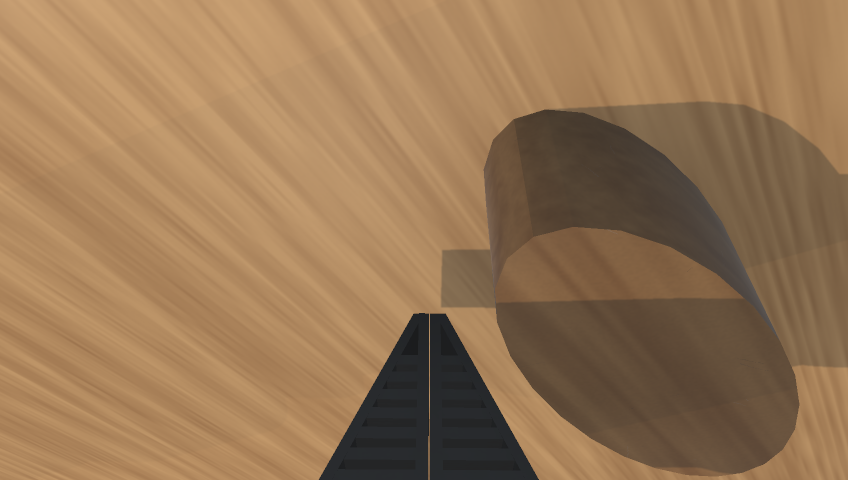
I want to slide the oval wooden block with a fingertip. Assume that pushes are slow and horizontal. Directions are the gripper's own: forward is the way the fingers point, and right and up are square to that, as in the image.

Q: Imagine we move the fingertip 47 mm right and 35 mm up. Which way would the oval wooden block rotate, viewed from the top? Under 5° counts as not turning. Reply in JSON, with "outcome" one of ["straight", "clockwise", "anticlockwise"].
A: {"outcome": "clockwise"}

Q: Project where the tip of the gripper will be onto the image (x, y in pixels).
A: (693, 218)

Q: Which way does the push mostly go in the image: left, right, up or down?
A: right

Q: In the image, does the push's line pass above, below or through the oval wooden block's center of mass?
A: Above it

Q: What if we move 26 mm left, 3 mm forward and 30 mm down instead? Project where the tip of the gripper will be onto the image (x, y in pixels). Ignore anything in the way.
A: (327, 392)

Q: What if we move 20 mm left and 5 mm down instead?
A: (342, 348)
